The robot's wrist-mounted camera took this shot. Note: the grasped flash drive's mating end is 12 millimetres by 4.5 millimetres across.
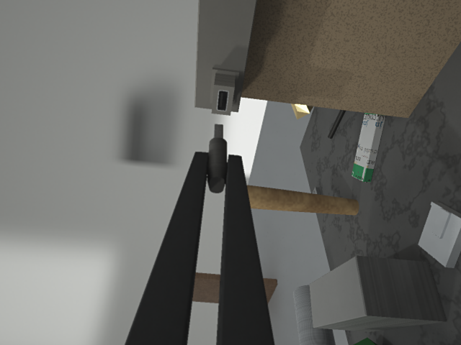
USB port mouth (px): [222, 100]
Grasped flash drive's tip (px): [218, 133]
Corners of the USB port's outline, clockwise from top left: [219, 90], [228, 91], [225, 110], [217, 109]
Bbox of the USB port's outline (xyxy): [217, 90, 228, 110]
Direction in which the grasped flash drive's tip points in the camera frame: [-0.01, -0.73, 0.68]
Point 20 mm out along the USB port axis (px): [220, 122]
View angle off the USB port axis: 33 deg
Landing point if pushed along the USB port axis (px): [220, 108]
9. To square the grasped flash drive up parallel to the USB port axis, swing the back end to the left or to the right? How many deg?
Left, 3 deg
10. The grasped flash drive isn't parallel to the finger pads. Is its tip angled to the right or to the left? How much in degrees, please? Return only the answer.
Left, 3 deg
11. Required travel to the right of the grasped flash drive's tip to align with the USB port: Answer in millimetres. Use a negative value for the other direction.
0.8
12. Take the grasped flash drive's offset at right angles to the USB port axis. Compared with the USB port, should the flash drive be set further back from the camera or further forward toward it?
Further forward
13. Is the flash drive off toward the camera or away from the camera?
away from the camera
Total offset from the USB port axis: 5.6 mm
